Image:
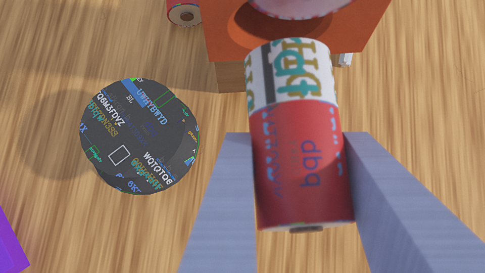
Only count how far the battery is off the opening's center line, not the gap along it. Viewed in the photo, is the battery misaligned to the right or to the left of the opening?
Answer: Right
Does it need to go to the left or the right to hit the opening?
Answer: left
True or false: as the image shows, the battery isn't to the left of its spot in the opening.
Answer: True
